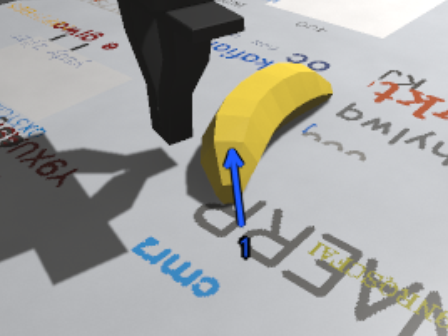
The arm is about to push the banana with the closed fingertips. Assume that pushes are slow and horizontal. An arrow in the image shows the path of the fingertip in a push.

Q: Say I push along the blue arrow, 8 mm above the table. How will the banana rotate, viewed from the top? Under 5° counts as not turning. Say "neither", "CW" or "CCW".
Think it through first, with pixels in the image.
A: The push goes from (241, 224) to (232, 151).
In the image, it goes mostly up.
The center of mass is at (262, 113). Projected to the push's height, it's at (262, 122).
The push's line passes left of the center of mass.
Pushing up, left of the center of mass, turns it clockwise.
Answer: CW
